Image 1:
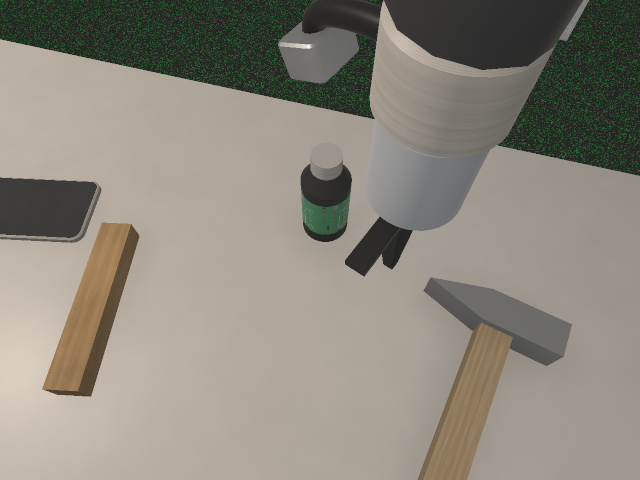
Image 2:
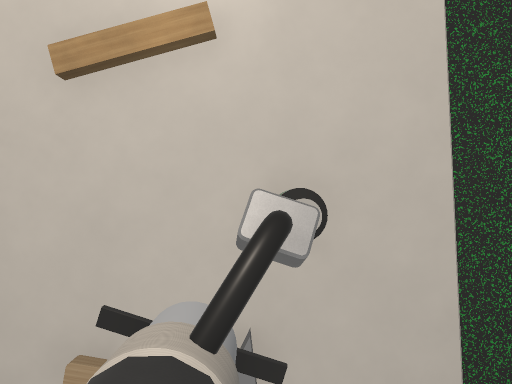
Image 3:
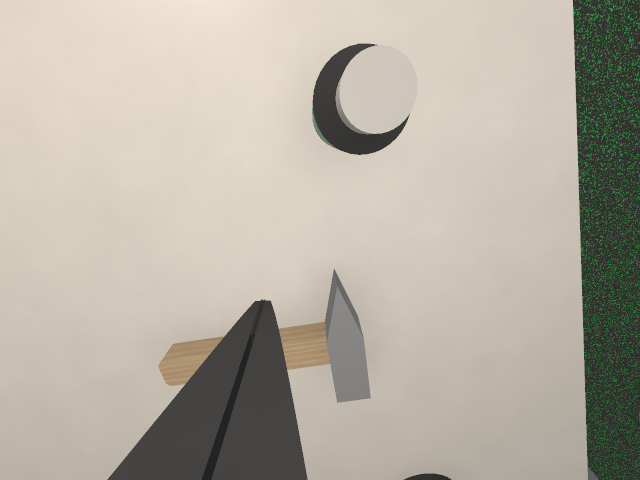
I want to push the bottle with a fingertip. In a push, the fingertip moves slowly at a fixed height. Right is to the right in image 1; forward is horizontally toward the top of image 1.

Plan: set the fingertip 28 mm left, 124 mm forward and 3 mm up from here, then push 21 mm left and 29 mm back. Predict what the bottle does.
It starts to tip over.
